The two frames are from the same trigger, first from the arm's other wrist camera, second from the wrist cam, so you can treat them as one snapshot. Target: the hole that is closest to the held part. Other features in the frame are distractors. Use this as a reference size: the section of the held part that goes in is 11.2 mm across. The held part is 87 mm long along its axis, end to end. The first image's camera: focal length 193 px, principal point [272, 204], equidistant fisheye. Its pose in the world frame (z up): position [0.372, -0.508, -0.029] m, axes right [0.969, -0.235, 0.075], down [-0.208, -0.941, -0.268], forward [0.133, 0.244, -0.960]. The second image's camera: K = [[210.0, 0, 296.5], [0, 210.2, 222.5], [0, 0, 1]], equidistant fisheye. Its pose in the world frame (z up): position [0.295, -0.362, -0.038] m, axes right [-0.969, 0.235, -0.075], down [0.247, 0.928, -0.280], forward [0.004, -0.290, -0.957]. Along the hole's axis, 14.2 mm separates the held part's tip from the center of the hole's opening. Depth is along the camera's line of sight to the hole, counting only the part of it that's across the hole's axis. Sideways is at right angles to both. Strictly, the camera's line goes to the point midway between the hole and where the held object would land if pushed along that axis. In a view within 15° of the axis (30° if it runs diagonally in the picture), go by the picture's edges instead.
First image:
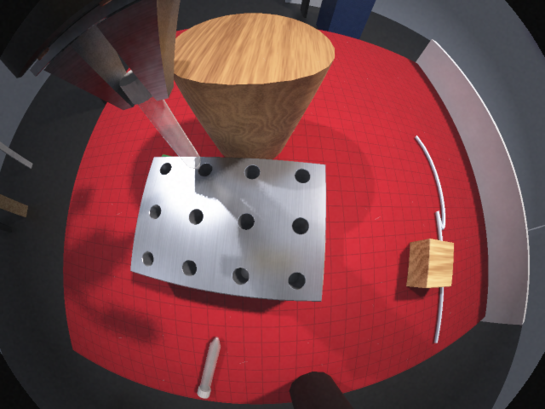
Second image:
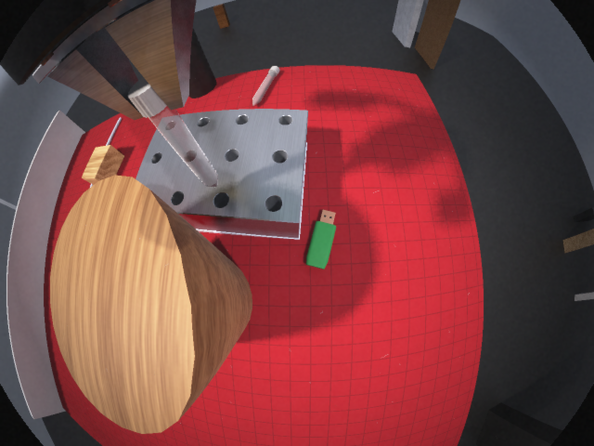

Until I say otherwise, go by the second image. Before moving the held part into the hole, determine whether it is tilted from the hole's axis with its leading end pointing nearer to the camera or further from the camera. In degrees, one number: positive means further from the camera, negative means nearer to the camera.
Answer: 0

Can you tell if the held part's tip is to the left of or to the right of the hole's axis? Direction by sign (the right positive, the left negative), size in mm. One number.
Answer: 3.6

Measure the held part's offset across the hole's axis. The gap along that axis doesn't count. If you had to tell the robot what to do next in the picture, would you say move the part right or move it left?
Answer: I'd say move it left.

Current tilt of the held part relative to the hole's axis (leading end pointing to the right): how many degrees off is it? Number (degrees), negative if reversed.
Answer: 0

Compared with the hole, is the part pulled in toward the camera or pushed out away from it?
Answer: Pushed out
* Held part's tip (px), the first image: [198, 167]
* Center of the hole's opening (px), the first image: [205, 169]
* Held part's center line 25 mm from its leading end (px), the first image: [185, 149]
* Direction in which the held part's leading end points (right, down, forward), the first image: [0.00, 0.27, 0.96]
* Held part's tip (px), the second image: [215, 185]
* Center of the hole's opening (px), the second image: [221, 200]
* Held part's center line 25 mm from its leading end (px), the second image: [200, 166]
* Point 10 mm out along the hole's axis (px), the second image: [216, 194]
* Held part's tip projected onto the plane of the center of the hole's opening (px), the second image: [222, 193]
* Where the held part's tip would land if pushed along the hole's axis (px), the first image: [204, 175]
